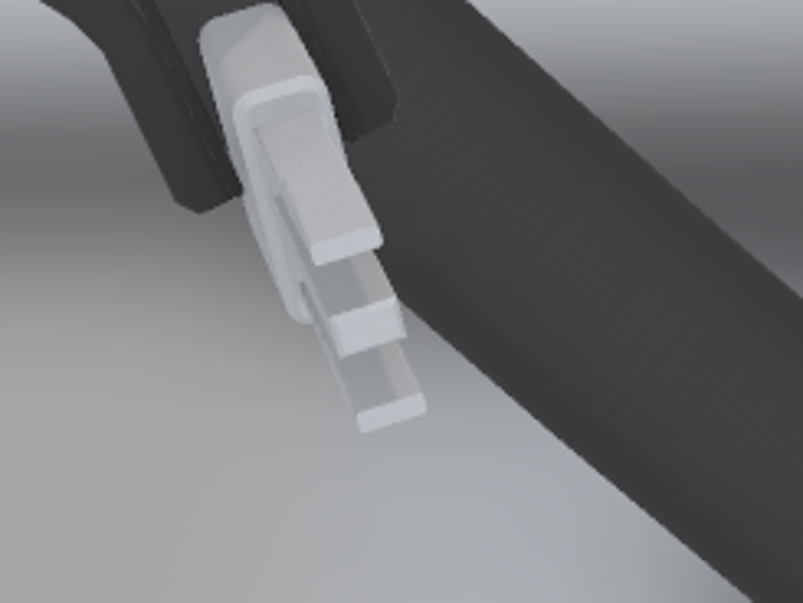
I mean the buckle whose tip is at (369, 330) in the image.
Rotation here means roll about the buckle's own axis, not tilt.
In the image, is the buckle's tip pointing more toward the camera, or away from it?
toward
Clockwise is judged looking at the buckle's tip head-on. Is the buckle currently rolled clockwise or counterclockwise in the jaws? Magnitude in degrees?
clockwise, 9°
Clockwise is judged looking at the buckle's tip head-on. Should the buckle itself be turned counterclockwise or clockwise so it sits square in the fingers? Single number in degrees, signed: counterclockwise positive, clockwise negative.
9
